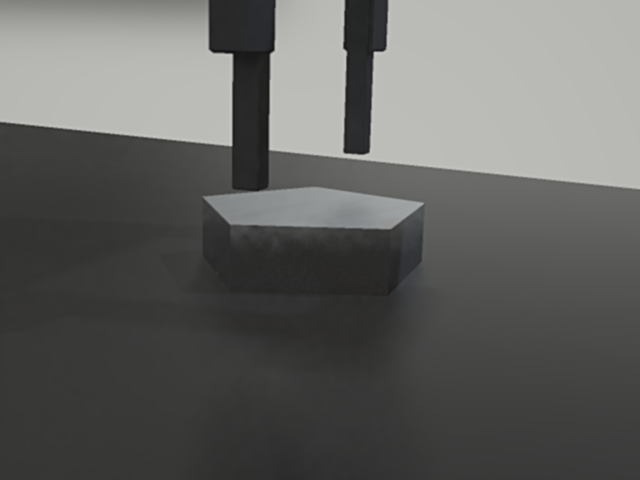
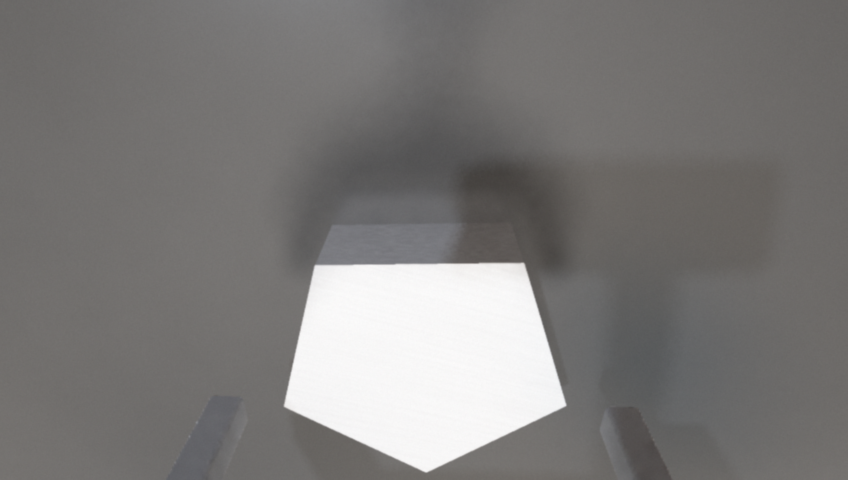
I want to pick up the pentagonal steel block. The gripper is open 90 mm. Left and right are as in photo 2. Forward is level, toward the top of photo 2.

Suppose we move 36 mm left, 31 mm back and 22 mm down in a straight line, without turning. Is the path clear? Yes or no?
No
